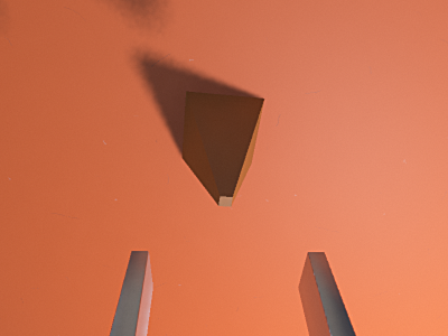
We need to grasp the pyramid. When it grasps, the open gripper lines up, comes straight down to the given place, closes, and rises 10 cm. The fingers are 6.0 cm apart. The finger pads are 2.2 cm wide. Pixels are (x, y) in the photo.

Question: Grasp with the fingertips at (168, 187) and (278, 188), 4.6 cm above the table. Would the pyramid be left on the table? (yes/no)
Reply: no
